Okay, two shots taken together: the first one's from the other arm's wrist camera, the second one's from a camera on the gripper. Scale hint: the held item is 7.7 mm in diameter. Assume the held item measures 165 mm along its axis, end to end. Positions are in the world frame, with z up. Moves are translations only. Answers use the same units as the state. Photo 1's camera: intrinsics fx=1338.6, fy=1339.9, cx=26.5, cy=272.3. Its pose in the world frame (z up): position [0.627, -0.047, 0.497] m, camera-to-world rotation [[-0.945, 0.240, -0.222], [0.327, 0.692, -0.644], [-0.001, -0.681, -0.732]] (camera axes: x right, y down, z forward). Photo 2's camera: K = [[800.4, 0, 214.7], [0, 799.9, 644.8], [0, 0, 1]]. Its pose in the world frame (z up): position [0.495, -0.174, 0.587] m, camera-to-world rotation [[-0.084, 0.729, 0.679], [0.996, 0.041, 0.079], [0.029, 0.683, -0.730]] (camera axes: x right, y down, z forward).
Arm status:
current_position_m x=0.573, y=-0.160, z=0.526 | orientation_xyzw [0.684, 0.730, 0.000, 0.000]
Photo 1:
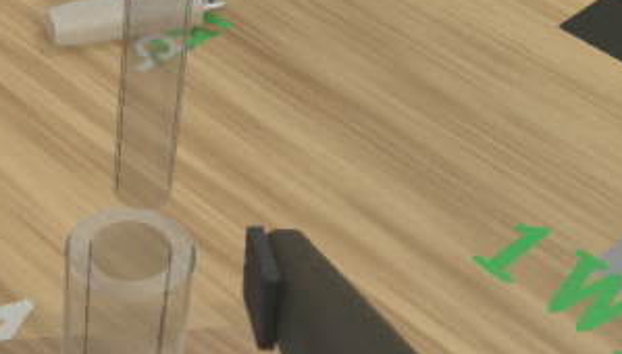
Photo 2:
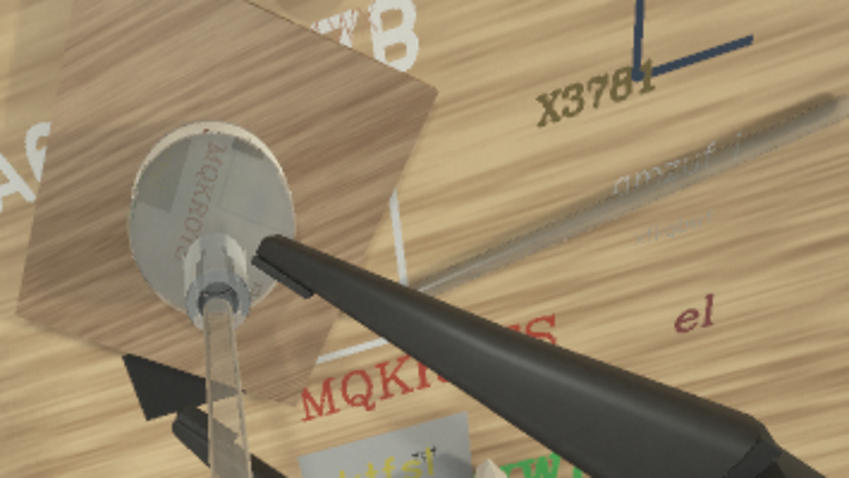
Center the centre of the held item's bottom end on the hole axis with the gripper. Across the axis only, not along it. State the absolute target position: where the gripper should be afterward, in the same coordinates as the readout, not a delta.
x=0.574, y=-0.159, z=0.526
